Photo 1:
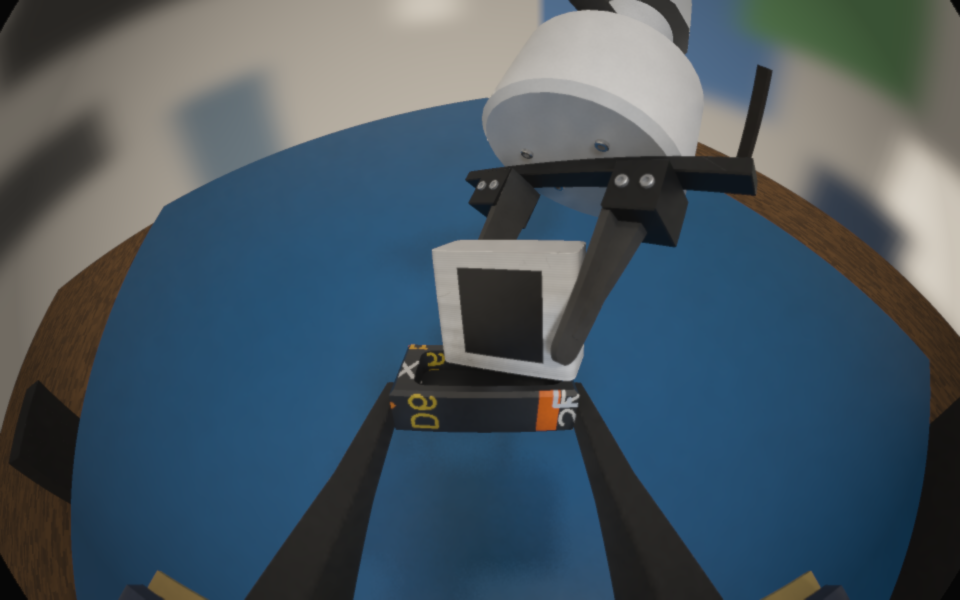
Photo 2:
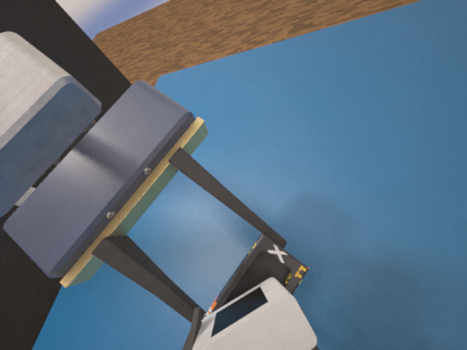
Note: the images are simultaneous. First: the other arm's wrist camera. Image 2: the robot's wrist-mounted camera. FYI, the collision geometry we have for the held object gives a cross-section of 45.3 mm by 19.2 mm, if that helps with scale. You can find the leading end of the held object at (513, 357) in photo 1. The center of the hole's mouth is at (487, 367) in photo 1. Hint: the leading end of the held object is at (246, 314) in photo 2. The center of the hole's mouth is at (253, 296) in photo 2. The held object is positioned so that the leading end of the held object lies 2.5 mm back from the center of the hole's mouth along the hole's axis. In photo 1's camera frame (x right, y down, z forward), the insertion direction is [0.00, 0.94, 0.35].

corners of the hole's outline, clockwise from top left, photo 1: (422, 350), (552, 350), (564, 384), (411, 384)
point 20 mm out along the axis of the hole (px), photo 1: (488, 313)
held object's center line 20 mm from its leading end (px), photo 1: (511, 302)
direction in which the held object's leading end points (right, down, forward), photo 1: [0.07, 0.95, 0.30]
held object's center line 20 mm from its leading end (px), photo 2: (249, 330)
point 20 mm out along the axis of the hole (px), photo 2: (254, 309)
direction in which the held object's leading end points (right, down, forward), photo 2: [0.00, 0.28, 0.96]
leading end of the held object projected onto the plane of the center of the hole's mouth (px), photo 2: (247, 312)
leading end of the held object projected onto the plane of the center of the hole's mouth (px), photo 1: (513, 364)
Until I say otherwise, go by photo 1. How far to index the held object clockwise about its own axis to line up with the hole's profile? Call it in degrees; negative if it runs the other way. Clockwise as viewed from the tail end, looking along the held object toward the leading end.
-25
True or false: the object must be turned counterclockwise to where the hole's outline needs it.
True
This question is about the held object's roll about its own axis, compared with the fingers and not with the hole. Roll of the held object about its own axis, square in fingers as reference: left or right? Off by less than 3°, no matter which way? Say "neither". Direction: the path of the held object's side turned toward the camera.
right
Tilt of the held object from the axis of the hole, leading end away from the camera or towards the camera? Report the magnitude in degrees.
3° towards
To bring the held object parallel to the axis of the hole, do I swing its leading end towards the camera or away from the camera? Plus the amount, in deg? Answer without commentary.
3° away
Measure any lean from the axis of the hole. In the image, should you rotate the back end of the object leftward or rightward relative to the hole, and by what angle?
Rightward, 4°
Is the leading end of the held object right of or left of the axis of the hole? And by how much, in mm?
9 mm right
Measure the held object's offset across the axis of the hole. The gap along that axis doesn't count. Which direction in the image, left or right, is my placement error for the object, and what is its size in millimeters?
Right, 9 mm
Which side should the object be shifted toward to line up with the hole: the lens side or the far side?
the lens side
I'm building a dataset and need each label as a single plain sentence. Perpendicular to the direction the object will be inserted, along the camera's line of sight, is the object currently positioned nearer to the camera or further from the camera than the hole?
It is positioned further from the camera.
